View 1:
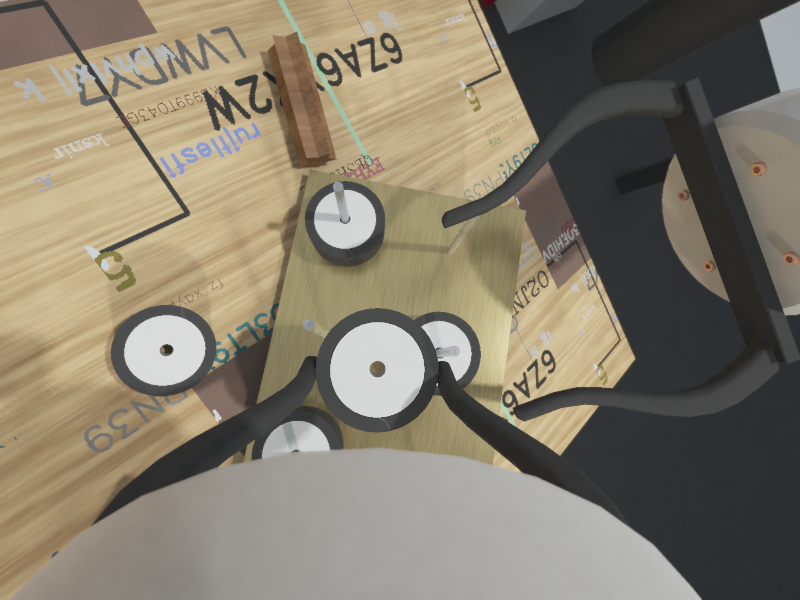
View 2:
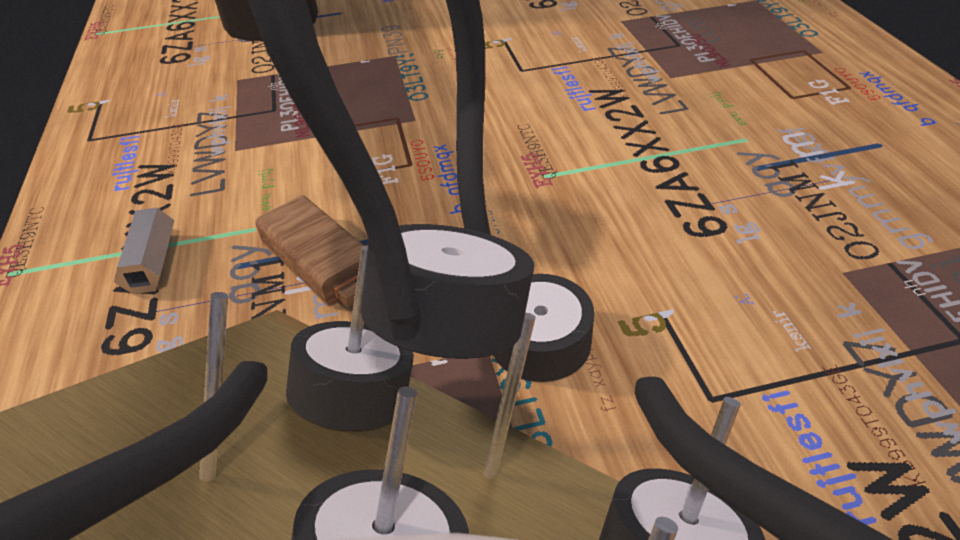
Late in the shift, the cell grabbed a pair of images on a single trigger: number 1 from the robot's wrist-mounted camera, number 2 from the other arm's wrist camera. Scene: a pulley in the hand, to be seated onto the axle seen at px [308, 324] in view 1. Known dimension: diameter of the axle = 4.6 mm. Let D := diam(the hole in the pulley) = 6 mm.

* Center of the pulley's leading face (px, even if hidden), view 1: [377, 366]
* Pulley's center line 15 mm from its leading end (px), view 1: [377, 368]
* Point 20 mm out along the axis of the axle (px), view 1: [299, 319]
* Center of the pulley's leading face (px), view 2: [441, 320]
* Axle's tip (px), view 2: [528, 315]
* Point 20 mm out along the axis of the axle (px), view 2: [542, 257]
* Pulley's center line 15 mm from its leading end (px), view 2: [449, 271]
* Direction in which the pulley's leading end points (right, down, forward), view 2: [-0.16, 0.92, 0.35]
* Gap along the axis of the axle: 3.6 mm
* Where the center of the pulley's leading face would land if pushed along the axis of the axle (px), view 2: [439, 332]
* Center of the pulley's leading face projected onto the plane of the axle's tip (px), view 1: [377, 366]
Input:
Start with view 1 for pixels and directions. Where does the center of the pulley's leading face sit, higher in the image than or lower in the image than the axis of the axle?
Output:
Lower
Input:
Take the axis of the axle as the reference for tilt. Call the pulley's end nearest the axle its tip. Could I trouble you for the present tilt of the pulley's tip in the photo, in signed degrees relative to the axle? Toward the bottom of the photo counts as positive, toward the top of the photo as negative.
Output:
-2.2°
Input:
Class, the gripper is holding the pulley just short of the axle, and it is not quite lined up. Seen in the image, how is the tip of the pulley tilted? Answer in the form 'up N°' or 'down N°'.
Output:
up 2.2°
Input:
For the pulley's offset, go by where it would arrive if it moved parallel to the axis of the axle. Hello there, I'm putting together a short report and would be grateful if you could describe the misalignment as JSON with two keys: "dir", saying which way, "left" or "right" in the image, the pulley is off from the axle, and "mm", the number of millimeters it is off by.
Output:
{"dir": "right", "mm": 29.8}
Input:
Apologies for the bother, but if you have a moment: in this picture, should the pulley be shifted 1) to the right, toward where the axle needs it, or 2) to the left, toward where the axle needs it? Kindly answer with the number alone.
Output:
2
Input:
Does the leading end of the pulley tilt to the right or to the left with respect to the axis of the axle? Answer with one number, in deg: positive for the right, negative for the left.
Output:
0.0
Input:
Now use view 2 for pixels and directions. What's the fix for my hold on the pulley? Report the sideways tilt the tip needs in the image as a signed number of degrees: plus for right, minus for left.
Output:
-2.1°
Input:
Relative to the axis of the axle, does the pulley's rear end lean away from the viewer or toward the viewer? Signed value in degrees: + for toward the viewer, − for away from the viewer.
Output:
-0.6
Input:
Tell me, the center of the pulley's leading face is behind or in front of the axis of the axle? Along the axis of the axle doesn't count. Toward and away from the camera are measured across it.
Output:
In front
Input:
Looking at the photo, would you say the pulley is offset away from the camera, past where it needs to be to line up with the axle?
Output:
No
